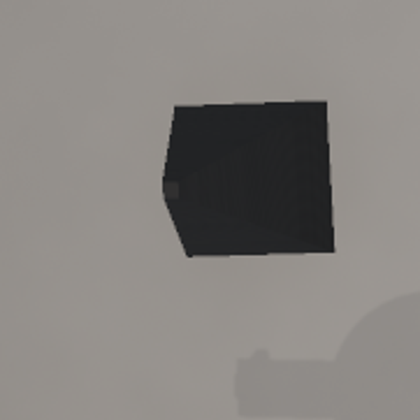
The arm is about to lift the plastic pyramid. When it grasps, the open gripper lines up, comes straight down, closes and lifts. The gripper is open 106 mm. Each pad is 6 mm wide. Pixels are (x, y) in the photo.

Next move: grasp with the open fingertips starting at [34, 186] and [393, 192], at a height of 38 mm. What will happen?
It's held firmly, and lifts cleanly.
